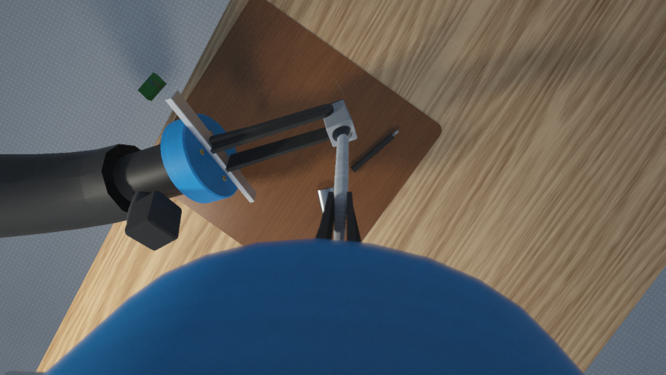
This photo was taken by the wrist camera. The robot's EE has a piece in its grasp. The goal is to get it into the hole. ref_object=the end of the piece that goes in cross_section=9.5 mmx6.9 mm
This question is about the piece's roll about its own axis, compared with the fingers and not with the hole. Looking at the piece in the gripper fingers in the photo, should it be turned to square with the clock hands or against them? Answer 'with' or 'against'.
with
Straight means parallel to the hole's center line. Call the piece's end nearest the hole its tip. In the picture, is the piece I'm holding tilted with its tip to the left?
No
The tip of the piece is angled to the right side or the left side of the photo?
It is angled to the right side.
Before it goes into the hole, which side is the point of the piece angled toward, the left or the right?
It's angled toward the right.
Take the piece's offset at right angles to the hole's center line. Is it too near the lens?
No
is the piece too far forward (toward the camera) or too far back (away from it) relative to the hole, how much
too far back, 2 mm
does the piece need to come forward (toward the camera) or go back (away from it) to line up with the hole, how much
forward, 2 mm
